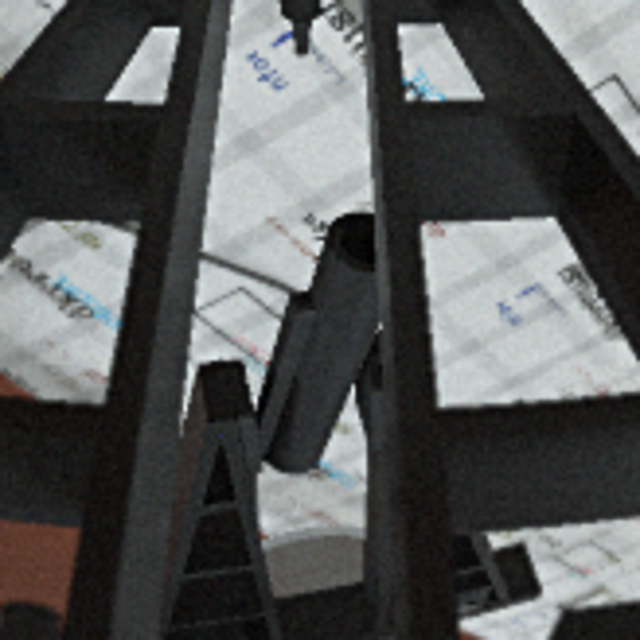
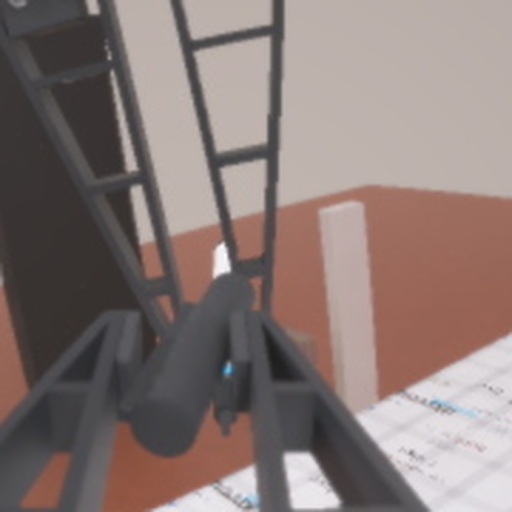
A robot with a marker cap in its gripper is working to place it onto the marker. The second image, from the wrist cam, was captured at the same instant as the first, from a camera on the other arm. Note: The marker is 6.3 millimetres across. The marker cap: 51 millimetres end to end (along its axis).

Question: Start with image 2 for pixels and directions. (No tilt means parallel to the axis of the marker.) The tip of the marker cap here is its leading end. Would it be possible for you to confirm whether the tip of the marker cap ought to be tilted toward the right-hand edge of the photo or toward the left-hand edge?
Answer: It ought to be tilted toward the left-hand edge.

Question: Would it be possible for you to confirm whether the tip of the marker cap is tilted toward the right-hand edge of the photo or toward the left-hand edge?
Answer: It is tilted toward the right-hand edge.

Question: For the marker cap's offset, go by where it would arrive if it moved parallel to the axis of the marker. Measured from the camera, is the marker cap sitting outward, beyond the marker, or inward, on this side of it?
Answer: Inward

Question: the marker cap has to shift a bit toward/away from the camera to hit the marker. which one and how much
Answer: away, 34 mm

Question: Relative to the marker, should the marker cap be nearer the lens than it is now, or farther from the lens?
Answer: Farther

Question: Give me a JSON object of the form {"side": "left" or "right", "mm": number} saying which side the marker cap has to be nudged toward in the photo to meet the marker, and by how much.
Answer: {"side": "left", "mm": 1}

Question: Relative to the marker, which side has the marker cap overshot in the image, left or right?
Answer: Right
